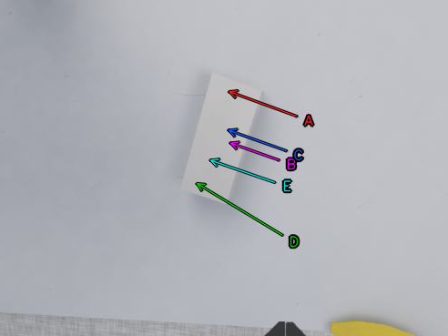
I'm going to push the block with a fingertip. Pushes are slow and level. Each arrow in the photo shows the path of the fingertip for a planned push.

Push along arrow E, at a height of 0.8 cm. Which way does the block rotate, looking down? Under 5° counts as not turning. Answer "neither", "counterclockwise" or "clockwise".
clockwise

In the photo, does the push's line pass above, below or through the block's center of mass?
Below it

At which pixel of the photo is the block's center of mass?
[223, 139]

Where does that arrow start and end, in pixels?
From [274, 182] to [210, 160]
